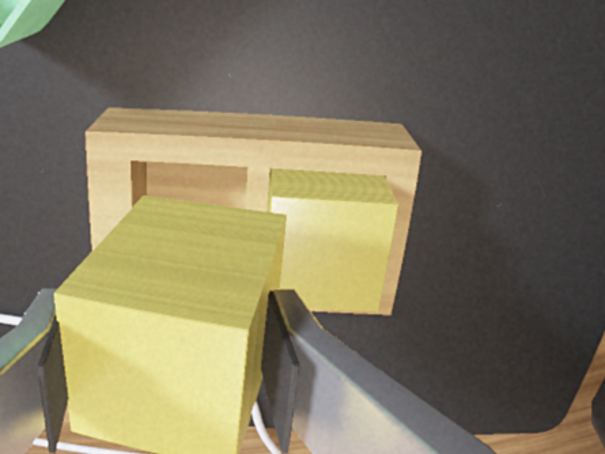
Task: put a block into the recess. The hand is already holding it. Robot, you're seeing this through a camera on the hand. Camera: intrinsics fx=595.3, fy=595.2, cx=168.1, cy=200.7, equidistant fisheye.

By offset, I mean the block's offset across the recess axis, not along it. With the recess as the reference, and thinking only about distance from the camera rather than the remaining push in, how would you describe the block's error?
Closer to the camera than the target
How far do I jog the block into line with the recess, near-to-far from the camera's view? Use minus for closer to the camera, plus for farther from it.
+8 mm
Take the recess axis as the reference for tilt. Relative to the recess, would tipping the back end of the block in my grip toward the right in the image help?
Yes
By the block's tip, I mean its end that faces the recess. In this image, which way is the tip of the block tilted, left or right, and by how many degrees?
Right, 9 degrees
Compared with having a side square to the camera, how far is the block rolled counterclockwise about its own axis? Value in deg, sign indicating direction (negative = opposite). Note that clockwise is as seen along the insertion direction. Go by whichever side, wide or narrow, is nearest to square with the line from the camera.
21
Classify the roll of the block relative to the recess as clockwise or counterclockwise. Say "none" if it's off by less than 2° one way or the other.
none
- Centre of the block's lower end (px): [211, 268]
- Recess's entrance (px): [187, 217]
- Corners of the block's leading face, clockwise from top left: [143, 195], [287, 213], [274, 336], [146, 314]
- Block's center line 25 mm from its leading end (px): [184, 320]
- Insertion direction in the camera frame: [0.15, -0.40, 0.90]
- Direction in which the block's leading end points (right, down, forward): [0.31, -0.38, 0.87]
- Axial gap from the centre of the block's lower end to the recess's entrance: 44 mm
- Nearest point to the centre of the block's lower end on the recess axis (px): [168, 284]
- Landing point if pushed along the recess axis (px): [222, 202]
